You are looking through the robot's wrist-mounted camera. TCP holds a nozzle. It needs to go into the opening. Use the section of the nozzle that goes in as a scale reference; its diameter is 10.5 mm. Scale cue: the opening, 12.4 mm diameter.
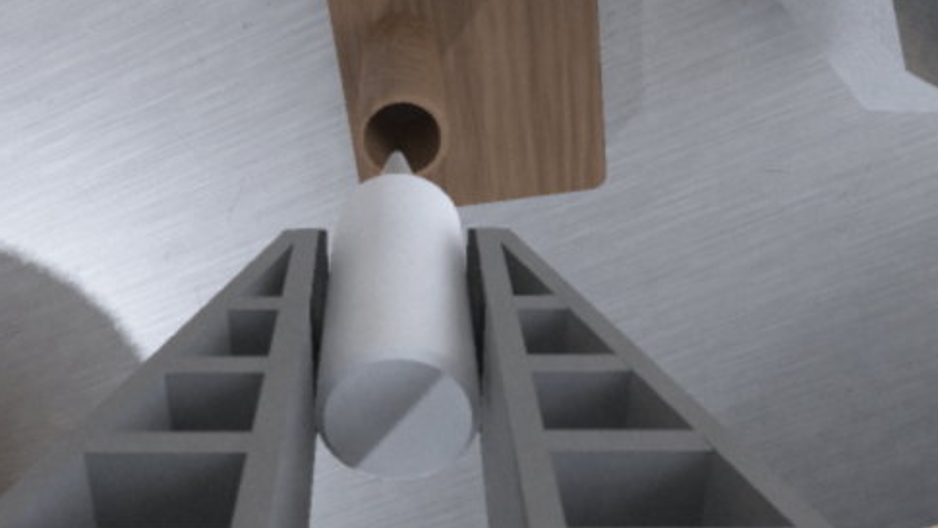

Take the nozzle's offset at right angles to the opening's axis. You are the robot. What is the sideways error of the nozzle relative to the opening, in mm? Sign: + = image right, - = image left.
-1 mm

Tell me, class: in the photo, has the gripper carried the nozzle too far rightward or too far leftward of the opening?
It has carried it too far leftward.
